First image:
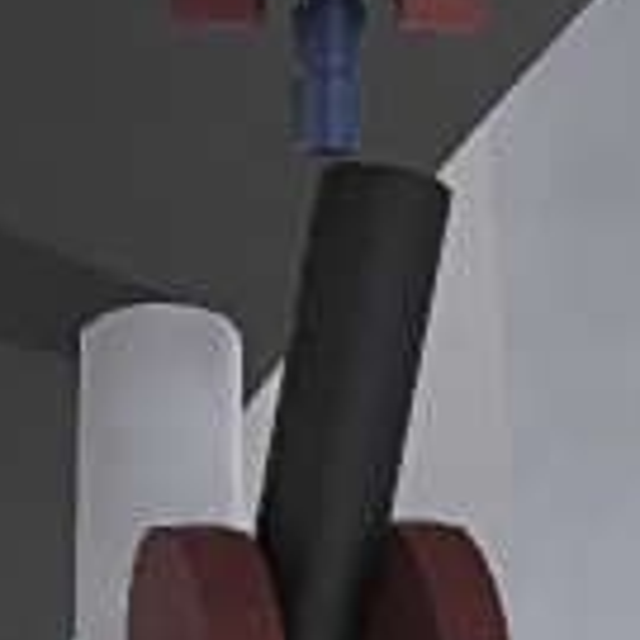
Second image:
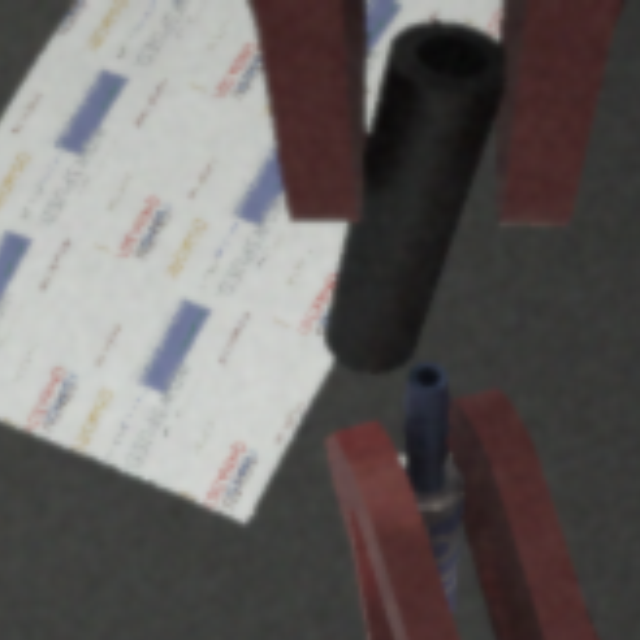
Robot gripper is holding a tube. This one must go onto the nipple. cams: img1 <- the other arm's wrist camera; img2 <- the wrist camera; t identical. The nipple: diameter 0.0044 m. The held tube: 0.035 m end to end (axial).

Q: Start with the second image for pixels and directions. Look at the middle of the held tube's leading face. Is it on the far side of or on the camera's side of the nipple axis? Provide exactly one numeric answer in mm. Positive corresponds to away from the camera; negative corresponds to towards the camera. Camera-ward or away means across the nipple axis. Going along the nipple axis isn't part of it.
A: 4
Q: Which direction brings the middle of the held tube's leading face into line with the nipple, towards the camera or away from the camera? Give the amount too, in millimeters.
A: towards, 4 mm
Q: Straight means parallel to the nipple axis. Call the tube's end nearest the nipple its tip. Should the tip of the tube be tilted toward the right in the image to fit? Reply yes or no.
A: yes
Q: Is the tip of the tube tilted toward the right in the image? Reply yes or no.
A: no
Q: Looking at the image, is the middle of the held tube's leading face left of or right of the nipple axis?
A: left
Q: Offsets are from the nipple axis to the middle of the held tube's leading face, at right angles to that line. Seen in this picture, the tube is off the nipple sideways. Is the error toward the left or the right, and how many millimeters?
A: Toward the left, 5 mm
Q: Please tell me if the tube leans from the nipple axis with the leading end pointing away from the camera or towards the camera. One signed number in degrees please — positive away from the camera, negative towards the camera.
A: 0
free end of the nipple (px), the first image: (328, 152)
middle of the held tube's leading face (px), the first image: (387, 177)
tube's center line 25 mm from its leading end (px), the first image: (316, 559)
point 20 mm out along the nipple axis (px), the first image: (326, 478)
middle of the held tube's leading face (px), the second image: (369, 339)
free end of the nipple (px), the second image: (427, 376)
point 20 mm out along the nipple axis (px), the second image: (431, 235)
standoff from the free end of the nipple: 1 mm
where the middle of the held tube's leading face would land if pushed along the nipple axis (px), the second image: (370, 344)
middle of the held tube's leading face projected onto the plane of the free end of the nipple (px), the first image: (387, 165)
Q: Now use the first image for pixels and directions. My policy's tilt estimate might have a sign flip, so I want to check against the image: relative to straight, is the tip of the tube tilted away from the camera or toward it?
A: The tip is tilted away from the camera.
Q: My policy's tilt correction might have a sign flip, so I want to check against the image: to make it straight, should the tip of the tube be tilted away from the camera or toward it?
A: The tip should be tilted toward the camera.
